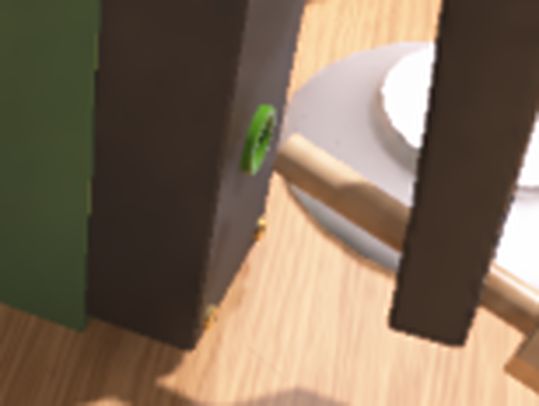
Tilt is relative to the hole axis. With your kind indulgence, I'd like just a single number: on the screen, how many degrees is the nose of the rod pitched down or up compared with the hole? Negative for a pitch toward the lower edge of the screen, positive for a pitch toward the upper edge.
+15°
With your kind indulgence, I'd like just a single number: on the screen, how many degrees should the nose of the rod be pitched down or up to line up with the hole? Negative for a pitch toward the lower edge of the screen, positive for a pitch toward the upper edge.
-15°
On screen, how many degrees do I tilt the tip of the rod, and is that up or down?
15°, down
